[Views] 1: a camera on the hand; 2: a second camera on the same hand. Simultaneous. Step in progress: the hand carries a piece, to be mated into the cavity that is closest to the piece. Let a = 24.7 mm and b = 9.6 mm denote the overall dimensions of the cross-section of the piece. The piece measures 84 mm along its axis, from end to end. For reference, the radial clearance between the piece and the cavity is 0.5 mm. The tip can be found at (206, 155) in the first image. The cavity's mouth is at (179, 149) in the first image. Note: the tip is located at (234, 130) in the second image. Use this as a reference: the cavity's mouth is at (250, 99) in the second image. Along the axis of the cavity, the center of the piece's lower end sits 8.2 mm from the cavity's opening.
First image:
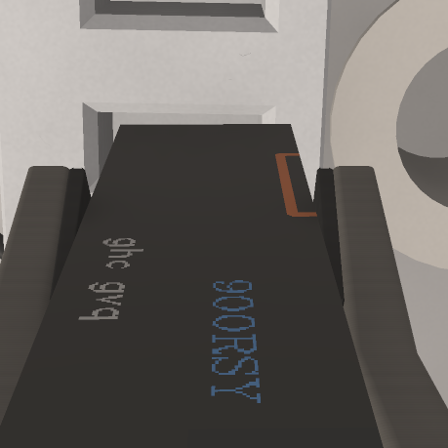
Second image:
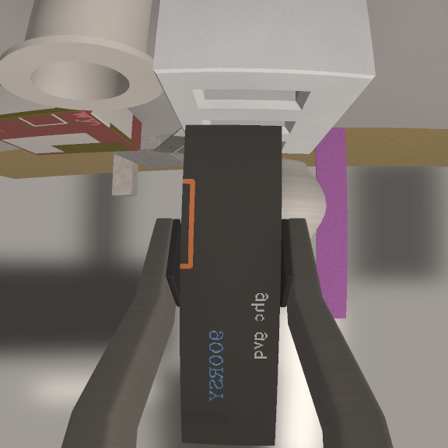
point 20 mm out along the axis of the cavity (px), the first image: (170, 190)
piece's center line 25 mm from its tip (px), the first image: (202, 218)
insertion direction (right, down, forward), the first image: [-0.01, -0.29, 0.96]
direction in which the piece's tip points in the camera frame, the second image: [0.02, -1.00, 0.08]
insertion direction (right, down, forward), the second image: [0.01, -1.00, 0.06]
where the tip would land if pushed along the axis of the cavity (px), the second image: (234, 101)
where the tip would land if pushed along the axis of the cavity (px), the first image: (207, 140)
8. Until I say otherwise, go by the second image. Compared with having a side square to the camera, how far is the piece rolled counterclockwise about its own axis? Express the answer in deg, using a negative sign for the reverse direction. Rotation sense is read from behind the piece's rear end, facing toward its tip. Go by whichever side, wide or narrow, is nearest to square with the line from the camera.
2
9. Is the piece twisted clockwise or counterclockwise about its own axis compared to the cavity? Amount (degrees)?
counterclockwise, 1 degree
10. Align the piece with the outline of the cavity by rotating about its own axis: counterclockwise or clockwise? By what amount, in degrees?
clockwise, 1 degree
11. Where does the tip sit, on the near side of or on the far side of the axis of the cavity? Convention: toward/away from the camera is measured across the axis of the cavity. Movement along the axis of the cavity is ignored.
far side
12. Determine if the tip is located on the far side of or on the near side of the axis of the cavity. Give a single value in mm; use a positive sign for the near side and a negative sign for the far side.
-2
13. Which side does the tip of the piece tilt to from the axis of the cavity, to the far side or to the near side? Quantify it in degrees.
far side, 1 degree
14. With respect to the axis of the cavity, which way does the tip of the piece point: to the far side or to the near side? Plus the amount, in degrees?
far side, 1 degree
